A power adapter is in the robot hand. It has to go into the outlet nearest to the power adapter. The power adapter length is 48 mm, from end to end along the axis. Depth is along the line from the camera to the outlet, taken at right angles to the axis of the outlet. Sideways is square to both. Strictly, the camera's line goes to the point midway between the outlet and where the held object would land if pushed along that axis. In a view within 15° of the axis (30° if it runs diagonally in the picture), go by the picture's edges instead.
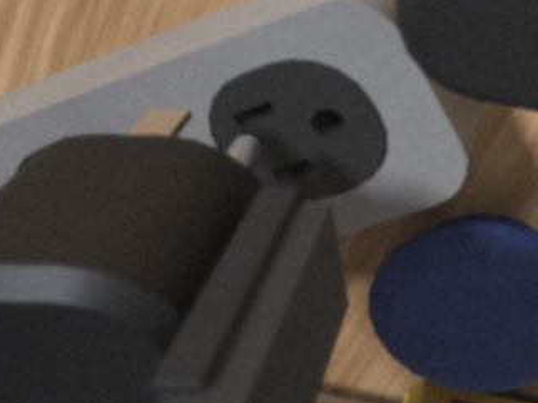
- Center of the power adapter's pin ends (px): [213, 144]
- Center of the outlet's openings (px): [299, 134]
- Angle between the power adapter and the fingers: 0 degrees
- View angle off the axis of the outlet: 36 degrees
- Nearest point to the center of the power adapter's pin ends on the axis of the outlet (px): [280, 169]
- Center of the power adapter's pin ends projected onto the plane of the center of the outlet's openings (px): [237, 111]

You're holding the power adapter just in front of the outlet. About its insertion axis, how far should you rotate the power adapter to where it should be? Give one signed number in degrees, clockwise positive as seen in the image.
-22°

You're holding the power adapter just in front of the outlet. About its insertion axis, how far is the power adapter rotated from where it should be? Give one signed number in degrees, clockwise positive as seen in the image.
+22°

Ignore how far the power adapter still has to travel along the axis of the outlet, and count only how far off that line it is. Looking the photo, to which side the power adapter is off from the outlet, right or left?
Left

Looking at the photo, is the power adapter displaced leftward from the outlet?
Yes

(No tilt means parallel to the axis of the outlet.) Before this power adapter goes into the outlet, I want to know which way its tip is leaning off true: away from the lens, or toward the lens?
Toward the lens

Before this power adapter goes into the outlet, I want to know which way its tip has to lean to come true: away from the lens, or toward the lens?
Away from the lens
